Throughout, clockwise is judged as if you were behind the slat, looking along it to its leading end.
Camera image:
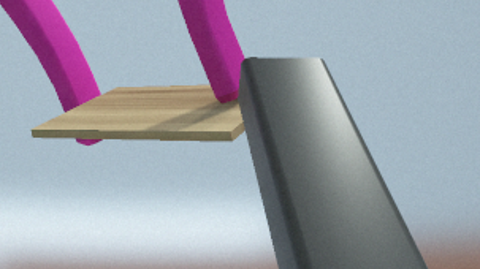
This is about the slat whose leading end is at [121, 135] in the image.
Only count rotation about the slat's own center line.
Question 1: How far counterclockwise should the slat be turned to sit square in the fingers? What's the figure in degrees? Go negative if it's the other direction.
-15.8
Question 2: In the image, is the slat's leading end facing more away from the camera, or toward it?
Toward
